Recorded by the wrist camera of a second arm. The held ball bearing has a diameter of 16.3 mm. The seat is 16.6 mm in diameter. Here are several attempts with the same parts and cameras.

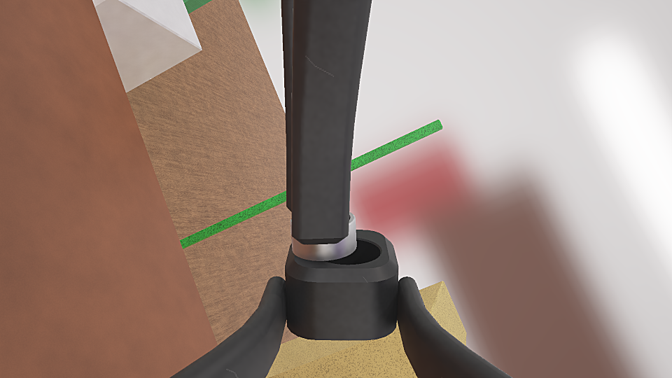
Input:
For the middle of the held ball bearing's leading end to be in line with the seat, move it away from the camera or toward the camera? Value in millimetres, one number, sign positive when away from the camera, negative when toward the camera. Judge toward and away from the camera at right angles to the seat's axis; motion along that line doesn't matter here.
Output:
-0.7
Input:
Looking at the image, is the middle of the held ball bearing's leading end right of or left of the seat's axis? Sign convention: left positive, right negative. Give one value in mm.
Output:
5.8
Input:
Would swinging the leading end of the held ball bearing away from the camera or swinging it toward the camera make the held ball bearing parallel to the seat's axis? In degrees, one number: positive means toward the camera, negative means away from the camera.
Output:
0.5
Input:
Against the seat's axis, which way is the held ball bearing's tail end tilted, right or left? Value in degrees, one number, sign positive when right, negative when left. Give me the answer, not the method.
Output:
-2.7
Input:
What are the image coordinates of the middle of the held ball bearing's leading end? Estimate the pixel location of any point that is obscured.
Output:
(324, 247)
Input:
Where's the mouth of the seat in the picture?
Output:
(347, 250)

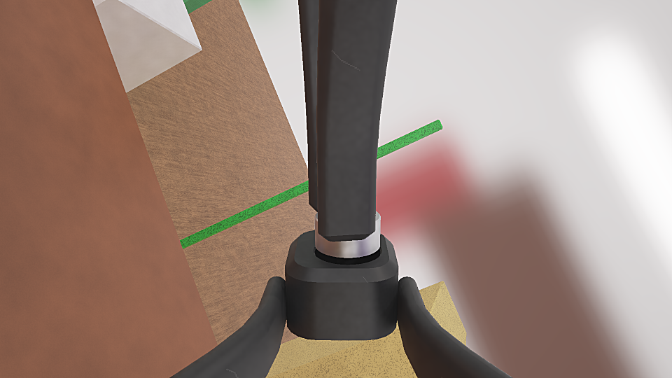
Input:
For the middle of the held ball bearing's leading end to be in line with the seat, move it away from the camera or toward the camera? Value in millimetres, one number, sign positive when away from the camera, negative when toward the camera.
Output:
0.1
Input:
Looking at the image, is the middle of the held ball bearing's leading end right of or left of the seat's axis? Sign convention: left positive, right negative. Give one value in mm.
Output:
0.0
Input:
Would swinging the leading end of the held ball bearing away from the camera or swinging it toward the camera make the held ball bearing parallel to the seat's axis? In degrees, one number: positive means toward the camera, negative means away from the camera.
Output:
0.0
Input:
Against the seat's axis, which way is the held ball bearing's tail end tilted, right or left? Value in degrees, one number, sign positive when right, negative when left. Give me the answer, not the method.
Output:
0.0
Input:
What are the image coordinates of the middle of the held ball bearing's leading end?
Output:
(347, 244)
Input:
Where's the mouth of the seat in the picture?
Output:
(347, 250)

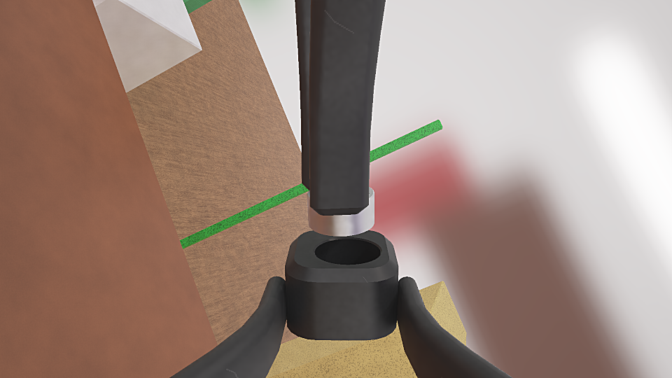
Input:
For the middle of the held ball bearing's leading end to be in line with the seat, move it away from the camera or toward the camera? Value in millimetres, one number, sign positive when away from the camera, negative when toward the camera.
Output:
1.0
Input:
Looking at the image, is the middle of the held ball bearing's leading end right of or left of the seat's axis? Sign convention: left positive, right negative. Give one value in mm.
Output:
1.6
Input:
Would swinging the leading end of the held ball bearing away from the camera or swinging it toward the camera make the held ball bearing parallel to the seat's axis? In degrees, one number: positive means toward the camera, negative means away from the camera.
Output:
4.1
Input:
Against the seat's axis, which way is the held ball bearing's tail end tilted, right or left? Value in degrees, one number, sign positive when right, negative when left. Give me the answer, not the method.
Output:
-1.4
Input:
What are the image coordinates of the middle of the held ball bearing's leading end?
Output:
(341, 221)
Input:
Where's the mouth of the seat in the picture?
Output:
(347, 250)

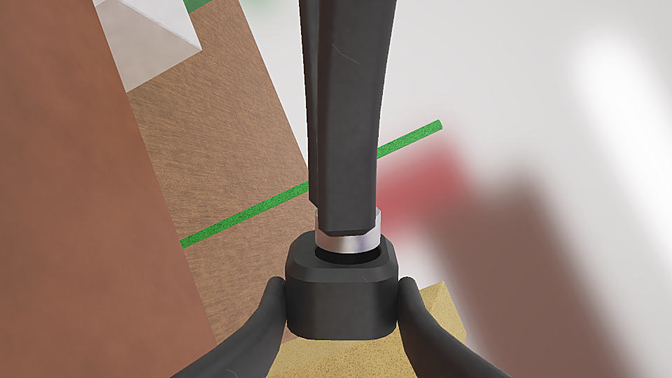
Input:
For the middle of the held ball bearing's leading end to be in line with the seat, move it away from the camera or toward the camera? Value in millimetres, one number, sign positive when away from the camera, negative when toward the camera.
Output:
0.0
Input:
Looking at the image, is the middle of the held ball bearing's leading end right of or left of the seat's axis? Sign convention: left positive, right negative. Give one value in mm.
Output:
0.0
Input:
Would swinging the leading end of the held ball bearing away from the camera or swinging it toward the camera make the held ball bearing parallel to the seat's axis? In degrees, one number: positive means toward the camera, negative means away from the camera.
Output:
0.0
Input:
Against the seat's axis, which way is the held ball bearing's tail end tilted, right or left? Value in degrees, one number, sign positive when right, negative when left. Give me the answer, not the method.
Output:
0.0
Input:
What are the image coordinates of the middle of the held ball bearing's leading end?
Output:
(347, 240)
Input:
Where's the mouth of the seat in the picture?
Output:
(347, 250)
